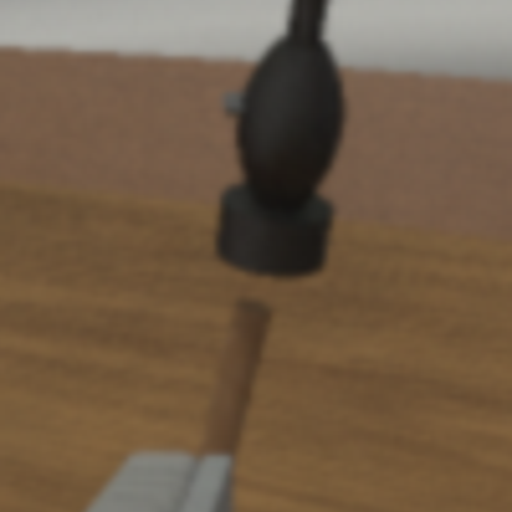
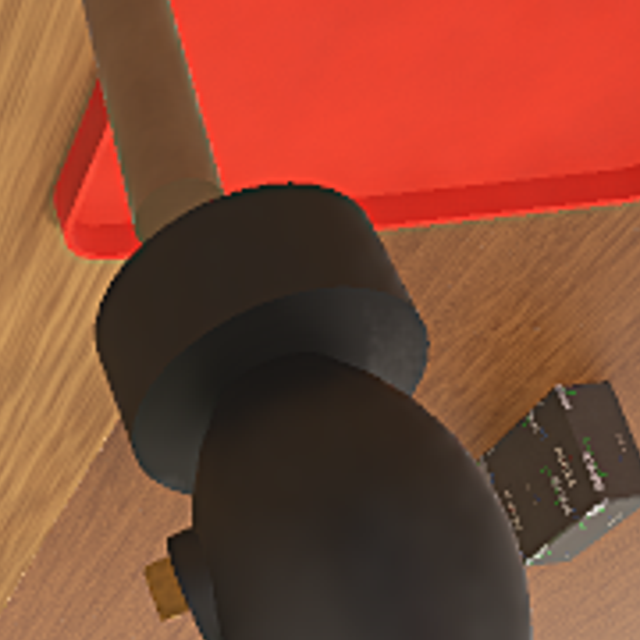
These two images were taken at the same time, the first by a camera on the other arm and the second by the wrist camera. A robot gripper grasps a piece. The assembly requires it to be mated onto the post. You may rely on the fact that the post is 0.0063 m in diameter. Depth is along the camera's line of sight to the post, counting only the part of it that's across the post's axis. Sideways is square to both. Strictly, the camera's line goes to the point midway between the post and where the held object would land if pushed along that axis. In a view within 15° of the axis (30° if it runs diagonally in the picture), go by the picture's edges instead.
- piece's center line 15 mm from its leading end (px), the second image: [308, 469]
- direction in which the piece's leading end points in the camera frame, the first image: [-0.18, 0.88, 0.43]
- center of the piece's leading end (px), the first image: [269, 256]
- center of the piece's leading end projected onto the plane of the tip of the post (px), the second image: [206, 202]
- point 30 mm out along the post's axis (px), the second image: [264, 548]
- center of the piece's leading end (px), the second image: [231, 295]
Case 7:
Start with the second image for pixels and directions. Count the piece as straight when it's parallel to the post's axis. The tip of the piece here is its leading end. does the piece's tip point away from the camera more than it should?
no
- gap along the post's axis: 9.4 mm
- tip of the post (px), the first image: [254, 306]
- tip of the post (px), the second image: [180, 216]
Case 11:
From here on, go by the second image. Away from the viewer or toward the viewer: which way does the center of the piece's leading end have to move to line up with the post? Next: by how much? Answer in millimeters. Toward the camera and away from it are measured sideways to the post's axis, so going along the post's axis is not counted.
0.4 mm away
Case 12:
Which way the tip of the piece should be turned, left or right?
It should be turned to the right.
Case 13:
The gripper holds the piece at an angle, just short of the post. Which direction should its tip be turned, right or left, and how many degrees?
Right, 6 degrees
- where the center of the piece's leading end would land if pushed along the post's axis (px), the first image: [255, 310]
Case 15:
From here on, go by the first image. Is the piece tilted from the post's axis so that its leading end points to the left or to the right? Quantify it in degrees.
5 deg right
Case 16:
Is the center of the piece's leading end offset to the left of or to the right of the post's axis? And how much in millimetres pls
0.4 mm right
